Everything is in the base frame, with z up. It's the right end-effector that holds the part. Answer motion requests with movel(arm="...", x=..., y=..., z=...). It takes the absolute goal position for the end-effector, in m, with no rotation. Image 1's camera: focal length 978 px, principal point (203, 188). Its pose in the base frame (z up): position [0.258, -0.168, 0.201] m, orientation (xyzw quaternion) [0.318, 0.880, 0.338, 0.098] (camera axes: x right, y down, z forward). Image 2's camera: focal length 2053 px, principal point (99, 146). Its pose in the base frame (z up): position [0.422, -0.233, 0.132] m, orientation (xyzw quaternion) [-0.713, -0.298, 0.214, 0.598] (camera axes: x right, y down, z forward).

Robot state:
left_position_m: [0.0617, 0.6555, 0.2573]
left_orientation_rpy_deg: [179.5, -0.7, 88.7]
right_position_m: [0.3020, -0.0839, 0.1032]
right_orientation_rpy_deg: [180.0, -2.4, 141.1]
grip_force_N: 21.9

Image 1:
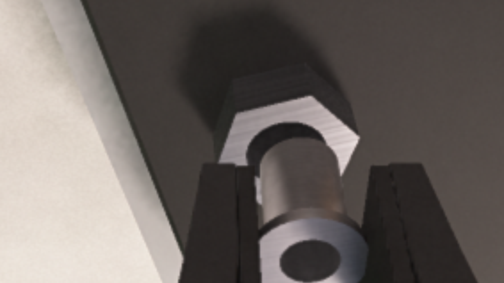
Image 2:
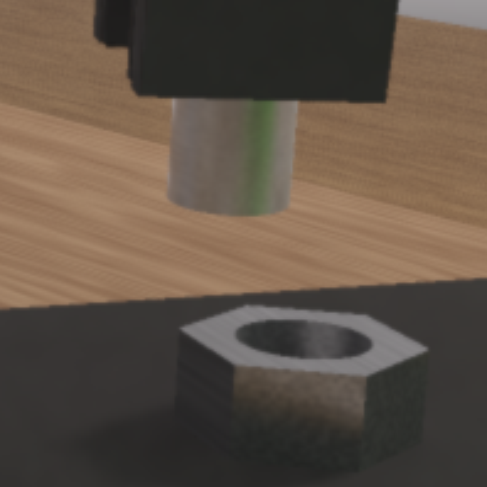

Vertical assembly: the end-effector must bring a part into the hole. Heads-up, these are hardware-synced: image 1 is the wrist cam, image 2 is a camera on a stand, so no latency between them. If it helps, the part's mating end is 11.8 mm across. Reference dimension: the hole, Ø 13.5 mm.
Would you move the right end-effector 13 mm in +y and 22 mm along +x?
movel(arm="right", x=0.3240, y=-0.0709, z=0.1032)

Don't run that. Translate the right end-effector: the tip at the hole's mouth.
movel(arm="right", x=0.3072, y=-0.0773, z=0.0895)
